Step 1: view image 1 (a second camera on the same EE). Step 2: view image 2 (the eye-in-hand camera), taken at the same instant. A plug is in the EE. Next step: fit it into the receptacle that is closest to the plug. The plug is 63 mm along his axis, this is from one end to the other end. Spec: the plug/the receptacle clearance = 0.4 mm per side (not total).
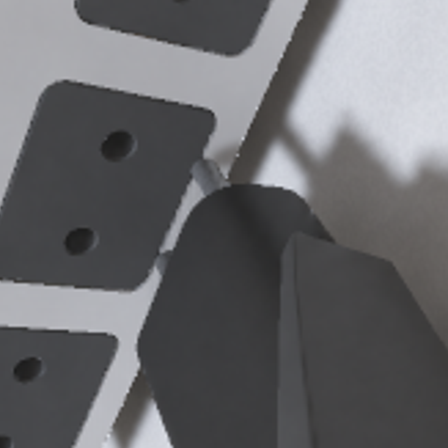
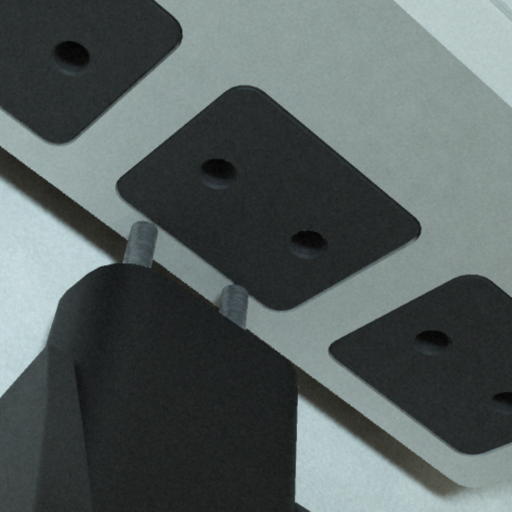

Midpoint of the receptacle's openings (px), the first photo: x=99, y=195
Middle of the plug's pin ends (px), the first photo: x=184, y=214
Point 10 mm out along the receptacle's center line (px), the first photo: x=115, y=232
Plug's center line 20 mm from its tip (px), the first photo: x=226, y=292
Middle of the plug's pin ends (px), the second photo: x=190, y=260
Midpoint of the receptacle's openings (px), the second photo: x=263, y=209
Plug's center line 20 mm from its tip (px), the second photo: x=175, y=357
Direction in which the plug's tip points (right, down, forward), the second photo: [0.23, -0.61, 0.76]
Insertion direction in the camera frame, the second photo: [0.23, -0.61, 0.76]
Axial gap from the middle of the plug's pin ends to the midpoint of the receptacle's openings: 1.2 mm
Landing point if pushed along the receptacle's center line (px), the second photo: x=191, y=255
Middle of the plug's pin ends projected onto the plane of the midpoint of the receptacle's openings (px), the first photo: x=181, y=209
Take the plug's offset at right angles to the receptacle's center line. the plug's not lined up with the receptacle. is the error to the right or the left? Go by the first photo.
to the right
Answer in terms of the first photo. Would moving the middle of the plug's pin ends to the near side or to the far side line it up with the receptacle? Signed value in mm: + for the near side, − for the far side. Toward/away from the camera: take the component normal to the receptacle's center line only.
10.7
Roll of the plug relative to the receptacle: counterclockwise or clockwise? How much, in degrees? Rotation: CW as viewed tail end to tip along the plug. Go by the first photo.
2° counterclockwise
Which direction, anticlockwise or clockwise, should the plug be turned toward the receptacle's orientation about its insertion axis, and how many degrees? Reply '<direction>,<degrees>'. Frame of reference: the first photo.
clockwise,2
